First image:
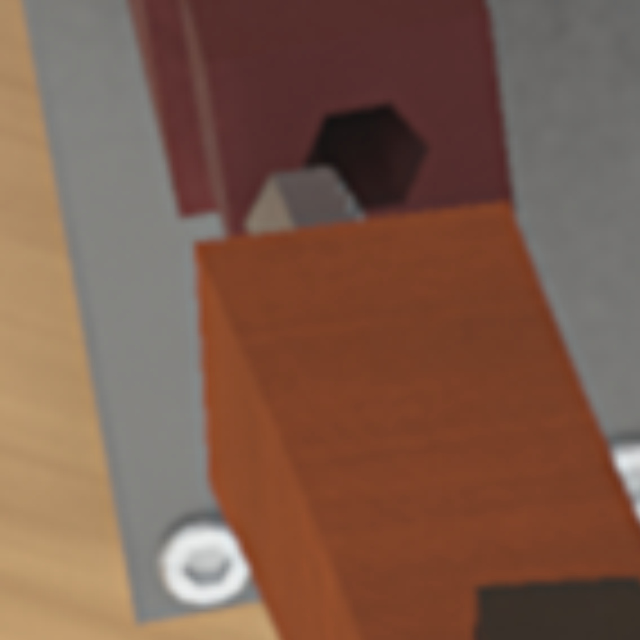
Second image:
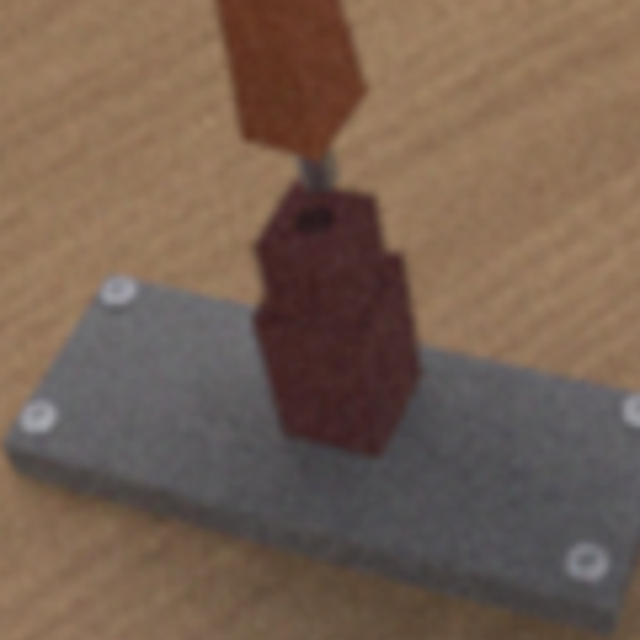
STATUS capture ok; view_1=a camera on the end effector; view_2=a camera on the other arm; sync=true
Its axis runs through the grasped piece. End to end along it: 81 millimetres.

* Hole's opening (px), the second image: (315, 219)
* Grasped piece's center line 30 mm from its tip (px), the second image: (282, 21)
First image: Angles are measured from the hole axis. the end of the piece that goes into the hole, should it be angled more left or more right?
right
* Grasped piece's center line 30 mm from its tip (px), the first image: (449, 562)
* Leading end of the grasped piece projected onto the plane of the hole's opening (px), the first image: (289, 175)
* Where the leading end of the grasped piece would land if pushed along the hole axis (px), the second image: (325, 201)
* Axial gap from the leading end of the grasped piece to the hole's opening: 4.2 mm
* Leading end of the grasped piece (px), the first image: (301, 213)
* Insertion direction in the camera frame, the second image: [0.04, 0.66, 0.75]
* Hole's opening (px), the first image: (365, 159)
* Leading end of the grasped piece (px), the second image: (321, 180)
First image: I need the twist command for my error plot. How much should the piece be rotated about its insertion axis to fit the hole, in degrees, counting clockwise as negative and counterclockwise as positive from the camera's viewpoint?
5°
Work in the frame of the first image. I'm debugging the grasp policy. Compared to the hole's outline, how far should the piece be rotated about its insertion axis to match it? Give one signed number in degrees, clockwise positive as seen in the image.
-5°
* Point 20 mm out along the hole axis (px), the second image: (294, 114)
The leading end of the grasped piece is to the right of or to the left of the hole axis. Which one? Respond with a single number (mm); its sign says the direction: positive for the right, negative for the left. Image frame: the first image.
-3.9
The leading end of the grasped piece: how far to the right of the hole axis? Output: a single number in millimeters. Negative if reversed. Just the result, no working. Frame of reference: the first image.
-3.9
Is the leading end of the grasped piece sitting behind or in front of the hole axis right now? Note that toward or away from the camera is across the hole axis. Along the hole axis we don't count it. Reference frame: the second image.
Behind
